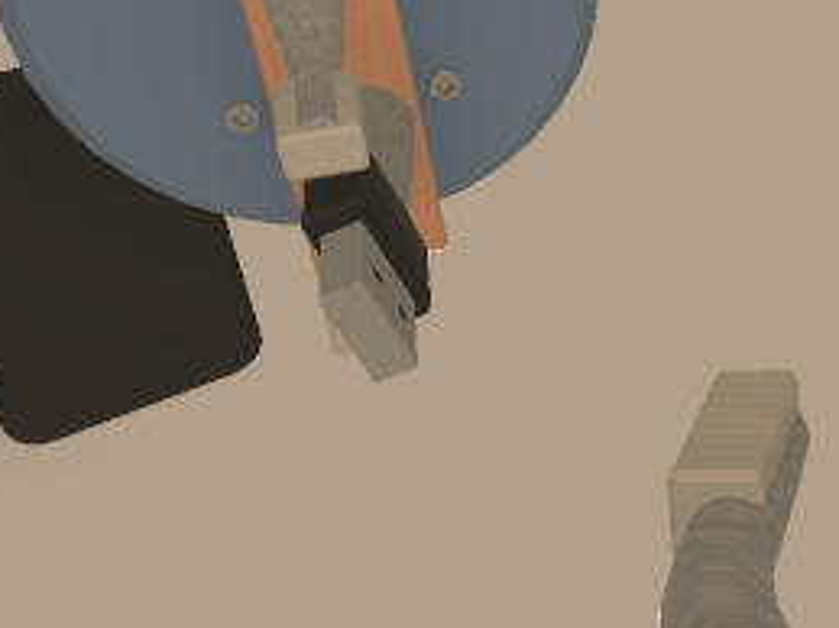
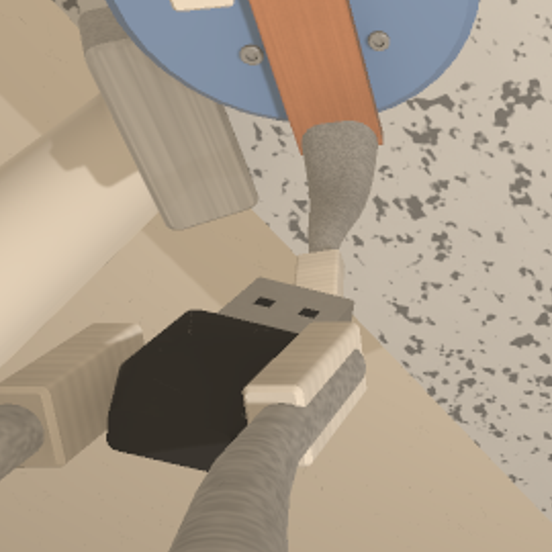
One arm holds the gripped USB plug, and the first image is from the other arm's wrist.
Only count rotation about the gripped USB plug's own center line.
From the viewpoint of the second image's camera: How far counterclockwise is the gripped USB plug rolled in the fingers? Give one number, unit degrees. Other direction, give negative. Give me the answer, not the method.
-15
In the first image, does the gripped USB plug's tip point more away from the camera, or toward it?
toward
